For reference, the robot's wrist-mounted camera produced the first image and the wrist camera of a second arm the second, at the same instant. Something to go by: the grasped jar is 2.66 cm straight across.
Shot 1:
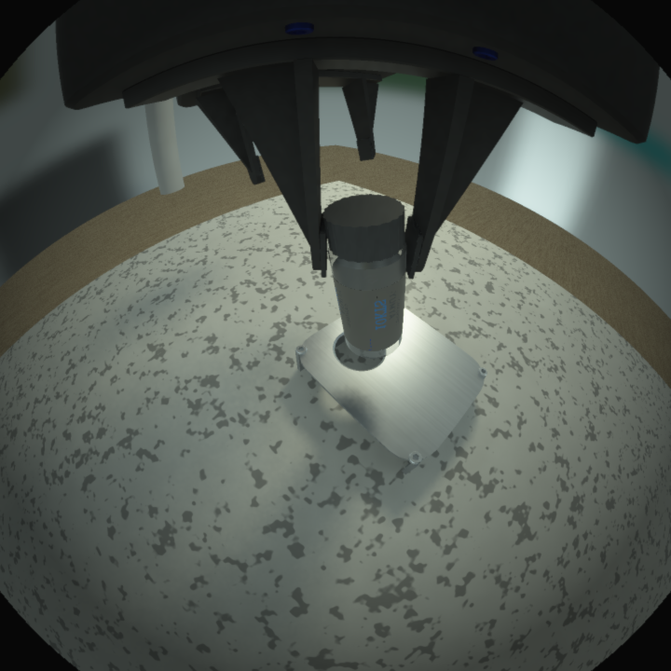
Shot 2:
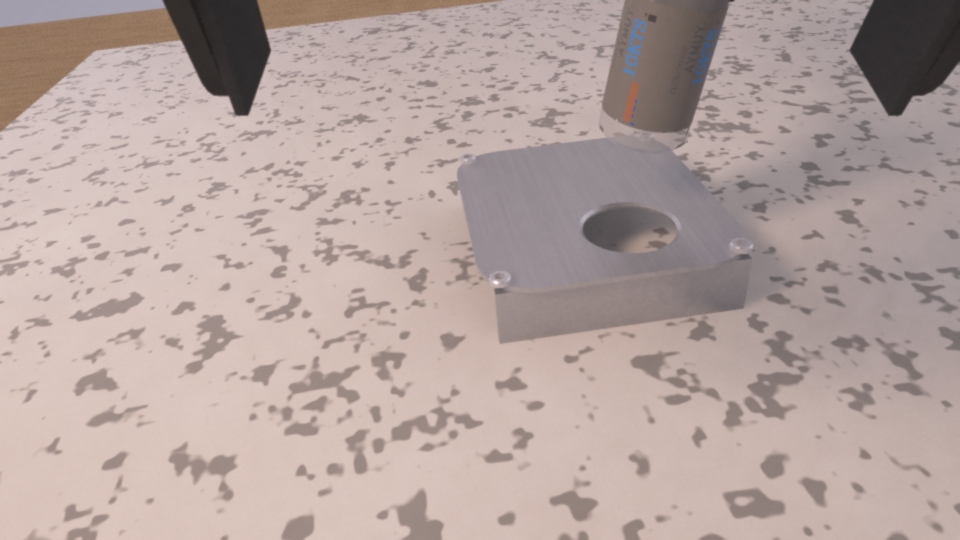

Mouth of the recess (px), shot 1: (359,348)
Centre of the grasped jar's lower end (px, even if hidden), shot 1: (373,337)
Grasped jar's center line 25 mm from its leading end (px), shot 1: (371,298)
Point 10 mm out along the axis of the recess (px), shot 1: (361,337)
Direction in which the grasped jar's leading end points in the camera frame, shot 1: [0.15, 0.62, 0.77]
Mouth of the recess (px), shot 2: (629,226)
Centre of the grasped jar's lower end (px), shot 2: (640,135)
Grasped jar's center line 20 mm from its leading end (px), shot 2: (657,71)
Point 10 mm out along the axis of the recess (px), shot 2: (630,197)
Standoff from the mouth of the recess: 24.3 mm
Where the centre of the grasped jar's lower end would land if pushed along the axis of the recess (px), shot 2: (636,206)
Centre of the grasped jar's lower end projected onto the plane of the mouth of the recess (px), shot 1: (366,366)
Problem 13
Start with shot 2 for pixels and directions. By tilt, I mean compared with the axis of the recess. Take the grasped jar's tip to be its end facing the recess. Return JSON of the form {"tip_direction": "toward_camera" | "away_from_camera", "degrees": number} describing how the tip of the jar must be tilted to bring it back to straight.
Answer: {"tip_direction": "toward_camera", "degrees": 2}
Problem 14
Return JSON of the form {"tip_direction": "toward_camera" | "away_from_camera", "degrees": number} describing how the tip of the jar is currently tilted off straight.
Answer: {"tip_direction": "away_from_camera", "degrees": 2}
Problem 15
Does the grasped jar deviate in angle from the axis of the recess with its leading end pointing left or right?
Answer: Left
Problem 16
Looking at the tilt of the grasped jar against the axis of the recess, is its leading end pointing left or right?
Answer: Left
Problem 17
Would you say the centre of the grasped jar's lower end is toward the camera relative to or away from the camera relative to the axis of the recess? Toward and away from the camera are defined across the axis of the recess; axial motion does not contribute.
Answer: Away
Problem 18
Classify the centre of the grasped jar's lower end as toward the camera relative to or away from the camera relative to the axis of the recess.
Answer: Away
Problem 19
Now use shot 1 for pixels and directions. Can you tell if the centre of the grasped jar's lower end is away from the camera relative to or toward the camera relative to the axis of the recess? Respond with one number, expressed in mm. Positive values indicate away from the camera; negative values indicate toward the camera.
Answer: -11.4
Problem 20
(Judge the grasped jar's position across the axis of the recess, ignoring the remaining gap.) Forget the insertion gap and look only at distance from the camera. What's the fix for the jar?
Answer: Move it away from the camera.
